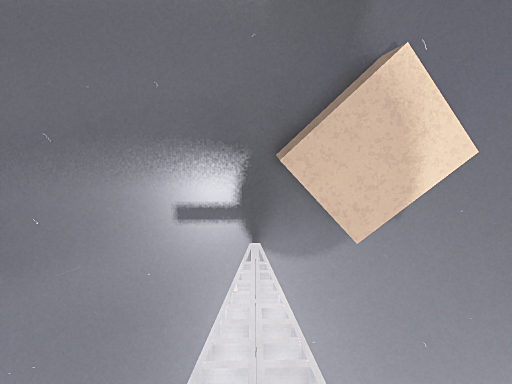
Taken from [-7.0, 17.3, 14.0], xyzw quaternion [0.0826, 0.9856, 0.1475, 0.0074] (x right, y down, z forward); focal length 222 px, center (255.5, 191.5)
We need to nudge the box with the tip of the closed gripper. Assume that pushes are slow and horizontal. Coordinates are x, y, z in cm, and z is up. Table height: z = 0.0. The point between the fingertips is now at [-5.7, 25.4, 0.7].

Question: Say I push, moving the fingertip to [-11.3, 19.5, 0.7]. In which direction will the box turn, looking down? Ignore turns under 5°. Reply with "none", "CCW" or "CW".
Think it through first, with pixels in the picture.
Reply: The push goes from [254, 249] to [331, 148].
In the picture, it goes mostly up.
The center of mass is at [368, 153].
The push's line passes left of the center of mass.
Pushing up, left of the center of mass, turns it clockwise.
Answer: CW

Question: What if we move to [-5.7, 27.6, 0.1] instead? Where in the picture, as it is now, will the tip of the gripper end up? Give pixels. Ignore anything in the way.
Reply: [260, 271]

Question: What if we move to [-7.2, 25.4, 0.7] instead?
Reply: [277, 245]

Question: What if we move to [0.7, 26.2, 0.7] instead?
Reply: [166, 273]
